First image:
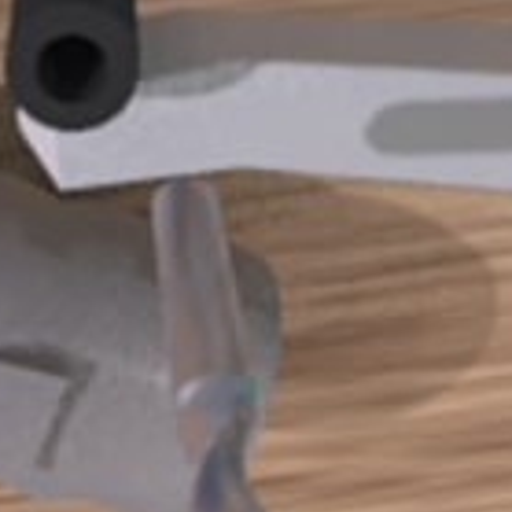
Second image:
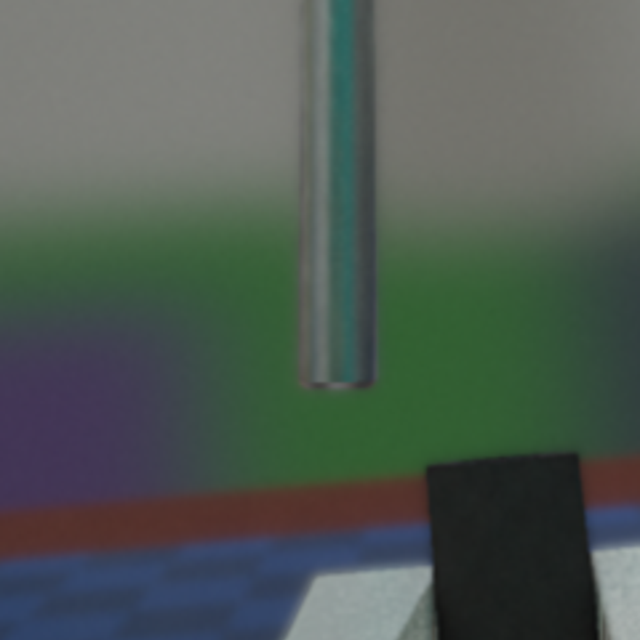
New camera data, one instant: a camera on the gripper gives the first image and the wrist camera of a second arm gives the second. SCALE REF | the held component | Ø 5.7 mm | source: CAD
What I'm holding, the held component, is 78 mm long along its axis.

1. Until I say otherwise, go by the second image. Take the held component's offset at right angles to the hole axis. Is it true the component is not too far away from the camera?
Yes
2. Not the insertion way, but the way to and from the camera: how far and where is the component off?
8.1 mm too close to the camera
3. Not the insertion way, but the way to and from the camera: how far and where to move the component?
8.1 mm farther from the camera
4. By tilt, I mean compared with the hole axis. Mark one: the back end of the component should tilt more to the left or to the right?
left
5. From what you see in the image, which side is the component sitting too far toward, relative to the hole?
The left
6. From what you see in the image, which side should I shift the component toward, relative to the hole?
The right
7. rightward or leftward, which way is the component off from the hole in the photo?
leftward
